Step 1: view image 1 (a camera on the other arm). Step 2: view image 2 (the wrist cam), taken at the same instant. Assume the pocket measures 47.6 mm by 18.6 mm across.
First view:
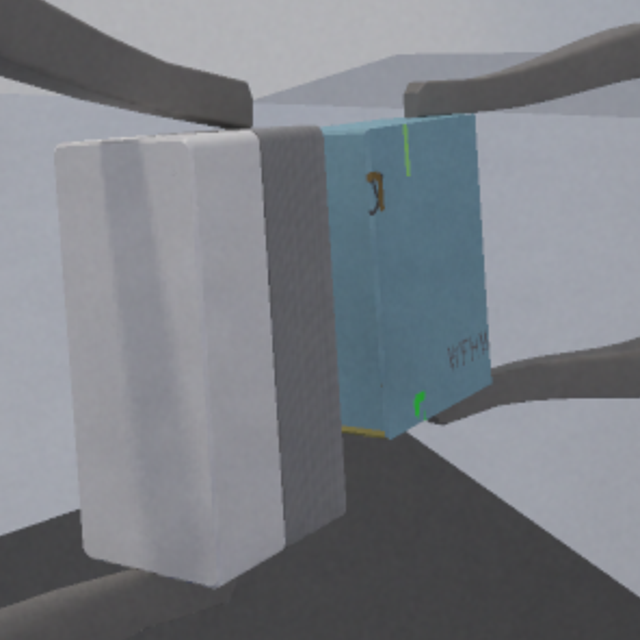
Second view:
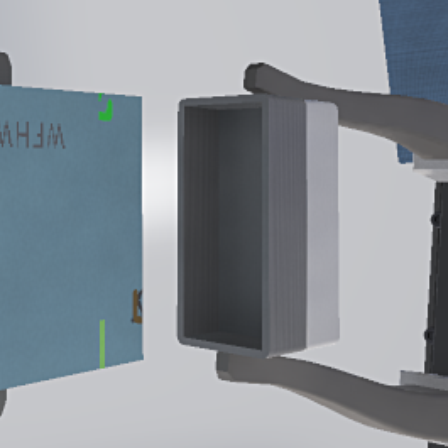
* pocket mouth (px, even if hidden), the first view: [266, 318]
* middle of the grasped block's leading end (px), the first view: [327, 284]
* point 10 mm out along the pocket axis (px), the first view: [307, 305]
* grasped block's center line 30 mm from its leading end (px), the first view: [421, 253]
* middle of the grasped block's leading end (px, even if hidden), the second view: [107, 224]
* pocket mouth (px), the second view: [221, 222]
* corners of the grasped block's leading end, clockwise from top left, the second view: [74, 104], [141, 100], [142, 355], [74, 342]
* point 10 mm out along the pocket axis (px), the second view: [190, 223]
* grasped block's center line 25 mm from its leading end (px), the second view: [8, 230]
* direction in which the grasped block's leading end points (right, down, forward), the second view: [0.74, 0.04, 0.67]
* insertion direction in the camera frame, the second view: [0.74, 0.06, 0.67]
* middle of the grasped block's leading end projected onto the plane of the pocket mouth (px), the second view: [192, 222]
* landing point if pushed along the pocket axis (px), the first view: [224, 314]
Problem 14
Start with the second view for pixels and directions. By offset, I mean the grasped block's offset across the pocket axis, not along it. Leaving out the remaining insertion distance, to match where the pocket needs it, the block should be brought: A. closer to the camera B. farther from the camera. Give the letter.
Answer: A
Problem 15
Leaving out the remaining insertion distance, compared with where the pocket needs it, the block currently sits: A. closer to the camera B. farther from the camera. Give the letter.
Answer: B
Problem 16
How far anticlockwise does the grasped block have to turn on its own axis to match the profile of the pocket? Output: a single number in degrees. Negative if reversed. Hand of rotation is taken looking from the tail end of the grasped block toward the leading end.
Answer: 0
